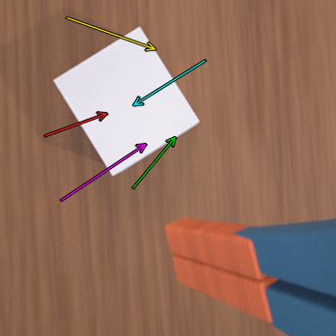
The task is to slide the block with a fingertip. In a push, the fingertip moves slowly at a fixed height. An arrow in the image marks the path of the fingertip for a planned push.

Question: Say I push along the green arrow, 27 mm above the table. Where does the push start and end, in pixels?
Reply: From [133, 187] to [174, 137]

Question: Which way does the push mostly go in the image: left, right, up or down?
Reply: up

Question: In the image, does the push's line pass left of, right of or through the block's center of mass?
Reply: Right of it

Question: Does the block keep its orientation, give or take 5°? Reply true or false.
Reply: false
